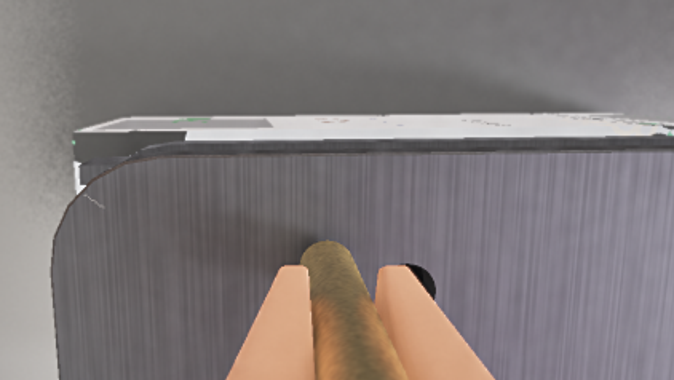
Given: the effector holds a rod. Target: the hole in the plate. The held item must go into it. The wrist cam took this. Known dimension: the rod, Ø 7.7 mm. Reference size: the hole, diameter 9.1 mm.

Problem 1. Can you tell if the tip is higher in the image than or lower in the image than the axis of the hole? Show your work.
Tip at (326, 265), hole at (405, 293)
Gap along the axis ≈ 3.2 mm
Pushed straight in, it lands at (323, 260)
Its miss has a component of 34.1 px up in the image
Scale that way ≈ 6.51 px/mm
Offset = 34.1 / 6.51 = 5.2 mm
Answer: Higher

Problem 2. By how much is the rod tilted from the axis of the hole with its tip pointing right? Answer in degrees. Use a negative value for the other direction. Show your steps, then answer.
Tip at (326, 265)
30 mm back along its center line: (349, 344)
If it were straight, that would be at (365, 343)
The difference has a component of 15.3 px left
At about 10.02 px/mm, that's 15.3 / 10.02 = 1.5 mm
Its rear end leans asin(1.5 / 30) = 3° that way, so its tip points right
Answer: 3
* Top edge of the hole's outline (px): (407, 263)
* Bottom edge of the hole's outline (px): (404, 321)
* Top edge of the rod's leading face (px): (326, 244)
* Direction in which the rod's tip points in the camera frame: [0.00, -0.21, 0.98]
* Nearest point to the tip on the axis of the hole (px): (411, 299)
